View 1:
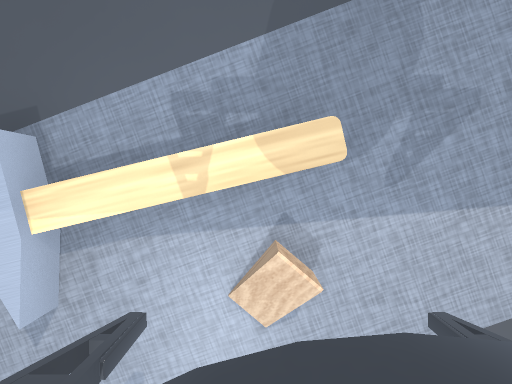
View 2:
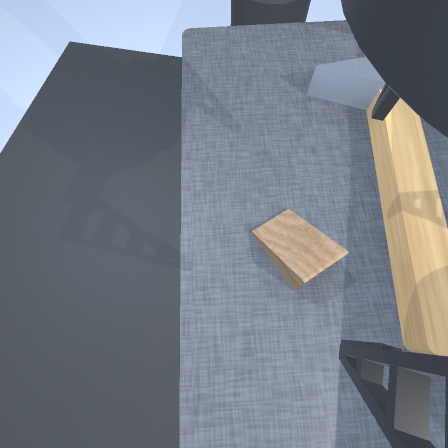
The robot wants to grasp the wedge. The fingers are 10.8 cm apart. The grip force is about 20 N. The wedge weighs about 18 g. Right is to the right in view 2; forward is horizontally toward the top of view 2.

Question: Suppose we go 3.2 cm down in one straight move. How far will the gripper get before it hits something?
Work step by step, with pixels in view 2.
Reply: Path of the gripper's tip: (365, 213) to (337, 236)
Height above the table: 8.0 cm to 4.8 cm
Nothing is in the way.
Answer: All the way
